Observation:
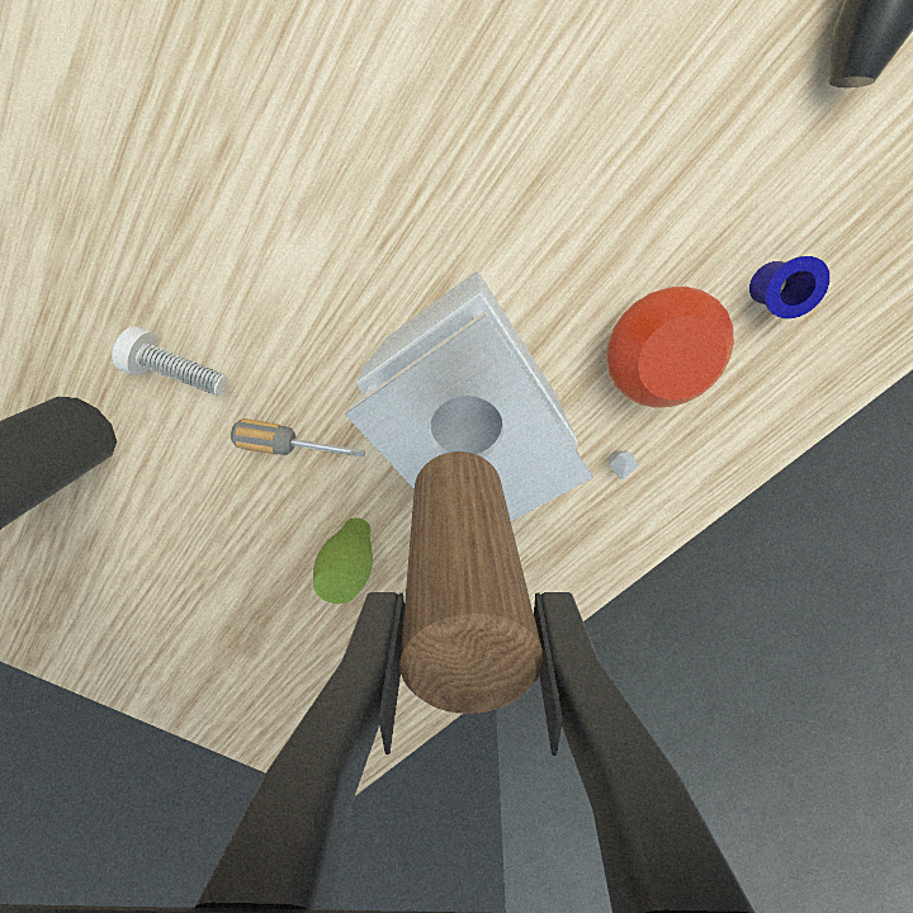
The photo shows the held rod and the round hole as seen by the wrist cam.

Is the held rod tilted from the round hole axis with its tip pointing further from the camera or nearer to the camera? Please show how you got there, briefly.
Tip at (457, 487)
50 mm back along its center line: (465, 586)
If it were straight, that would be at (460, 594)
The difference has a component of 7.1 px nearer to the camera
At about 2.68 px/mm, that's 7.1 / 2.68 = 2.6 mm
Its tail end leans asin(2.6 / 50) = 3° that way, so its tip points further from the camera
So: Further

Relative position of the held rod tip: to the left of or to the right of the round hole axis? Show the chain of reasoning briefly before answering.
Tip at (457, 487), round hole at (466, 430)
Gap along the axis ≈ 38.8 mm
Pushed straight in, it lands at (456, 436)
Its miss has a component of 10.2 px to the left
Scale that way ≈ 2.31 px/mm
Offset = 10.2 / 2.31 = 4.4 mm
So: Left

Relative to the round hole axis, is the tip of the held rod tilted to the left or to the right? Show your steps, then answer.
Tip at (457, 487)
50 mm back along its center line: (465, 586)
If it were straight, that would be at (460, 594)
The difference has a component of 6.0 px to the right
At about 3.78 px/mm, that's 6.0 / 3.78 = 1.6 mm
Its tail end leans asin(1.6 / 50) = 2° that way, so its tip points to the left
So: Left

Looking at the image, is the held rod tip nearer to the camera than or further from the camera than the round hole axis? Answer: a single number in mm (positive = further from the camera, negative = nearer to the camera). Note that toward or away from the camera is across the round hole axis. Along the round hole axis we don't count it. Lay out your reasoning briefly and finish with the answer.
Tip at (457, 487), round hole at (466, 430)
Gap along the axis ≈ 38.8 mm
Pushed straight in, it lands at (456, 436)
Its miss has a component of 6.0 px further from the camera
Scale that way ≈ 2.05 px/mm
Offset = 6.0 / 2.05 = 2.9 mm
So: 2.9

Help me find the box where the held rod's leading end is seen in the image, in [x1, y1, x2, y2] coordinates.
[420, 454, 495, 518]

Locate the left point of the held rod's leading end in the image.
(420, 489)

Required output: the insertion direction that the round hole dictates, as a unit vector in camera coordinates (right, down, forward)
[-0.01, -0.51, 0.86]

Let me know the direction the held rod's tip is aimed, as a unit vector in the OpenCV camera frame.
[-0.04, -0.46, 0.89]

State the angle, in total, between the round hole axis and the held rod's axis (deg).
4°
